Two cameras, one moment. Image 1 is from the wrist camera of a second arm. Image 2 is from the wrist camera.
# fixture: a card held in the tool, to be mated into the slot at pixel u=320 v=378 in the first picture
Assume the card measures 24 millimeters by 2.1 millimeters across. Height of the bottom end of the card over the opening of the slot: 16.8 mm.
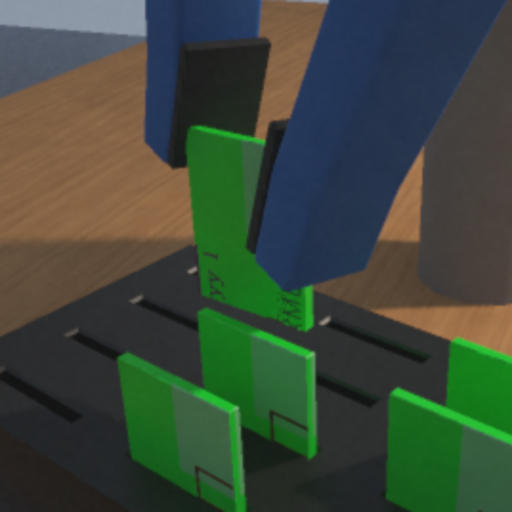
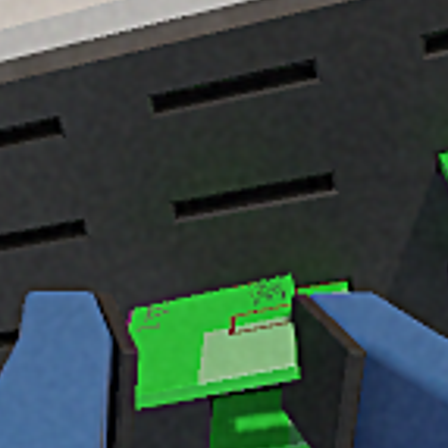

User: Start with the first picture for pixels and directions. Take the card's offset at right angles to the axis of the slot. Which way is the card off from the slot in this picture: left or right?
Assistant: left
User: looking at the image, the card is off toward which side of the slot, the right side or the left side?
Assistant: the left side
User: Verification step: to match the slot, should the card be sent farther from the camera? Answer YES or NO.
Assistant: YES
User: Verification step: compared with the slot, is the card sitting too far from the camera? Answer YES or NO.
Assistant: NO
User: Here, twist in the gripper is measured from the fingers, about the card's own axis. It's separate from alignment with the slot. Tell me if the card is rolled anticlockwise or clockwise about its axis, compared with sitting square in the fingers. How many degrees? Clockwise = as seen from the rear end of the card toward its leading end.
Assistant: Anticlockwise, 20 degrees
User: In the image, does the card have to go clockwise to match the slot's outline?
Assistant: Yes.
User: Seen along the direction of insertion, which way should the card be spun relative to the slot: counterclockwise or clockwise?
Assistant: It should be spun clockwise.
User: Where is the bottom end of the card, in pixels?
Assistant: [254, 310]
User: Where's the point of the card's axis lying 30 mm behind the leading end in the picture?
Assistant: [245, 149]
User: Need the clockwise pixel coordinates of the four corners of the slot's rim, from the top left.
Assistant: [267, 360], [276, 354], [377, 398], [369, 405]
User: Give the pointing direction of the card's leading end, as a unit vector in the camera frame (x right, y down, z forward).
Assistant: [0.01, 0.89, 0.45]
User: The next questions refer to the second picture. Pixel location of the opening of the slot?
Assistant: [251, 198]
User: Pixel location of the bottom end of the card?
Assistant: [210, 298]
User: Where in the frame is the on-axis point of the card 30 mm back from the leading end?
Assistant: [199, 384]
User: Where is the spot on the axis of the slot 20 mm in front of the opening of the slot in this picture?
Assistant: [249, 237]
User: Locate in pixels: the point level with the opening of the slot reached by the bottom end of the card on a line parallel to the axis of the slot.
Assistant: [214, 261]
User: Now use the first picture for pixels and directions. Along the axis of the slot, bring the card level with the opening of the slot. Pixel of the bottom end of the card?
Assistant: [258, 388]
